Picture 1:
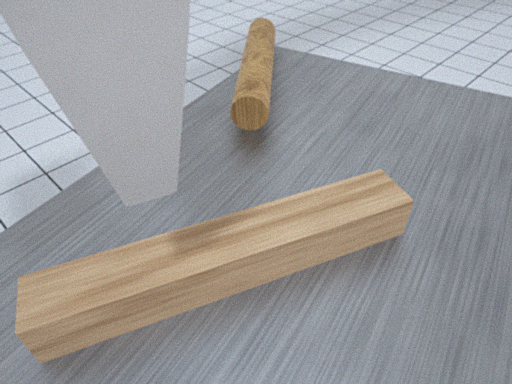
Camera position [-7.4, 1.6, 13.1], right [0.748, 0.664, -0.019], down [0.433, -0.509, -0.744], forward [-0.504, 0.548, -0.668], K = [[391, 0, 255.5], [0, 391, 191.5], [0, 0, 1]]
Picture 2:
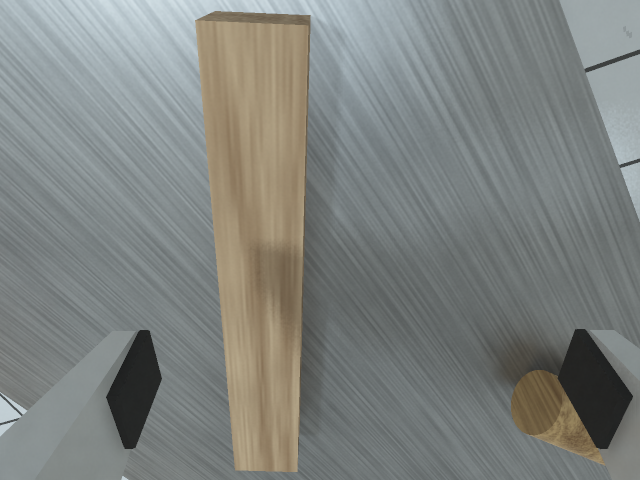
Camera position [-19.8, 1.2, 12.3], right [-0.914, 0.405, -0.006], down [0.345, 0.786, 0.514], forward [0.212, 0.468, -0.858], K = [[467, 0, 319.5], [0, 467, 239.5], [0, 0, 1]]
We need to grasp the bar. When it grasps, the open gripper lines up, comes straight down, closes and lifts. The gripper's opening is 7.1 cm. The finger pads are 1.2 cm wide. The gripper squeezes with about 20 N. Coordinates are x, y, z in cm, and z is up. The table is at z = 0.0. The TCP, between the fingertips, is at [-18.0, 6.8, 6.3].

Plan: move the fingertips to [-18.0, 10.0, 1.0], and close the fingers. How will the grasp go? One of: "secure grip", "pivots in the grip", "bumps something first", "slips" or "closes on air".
bumps something first

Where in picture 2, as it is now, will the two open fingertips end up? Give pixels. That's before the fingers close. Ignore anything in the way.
[268, 299] and [503, 298]
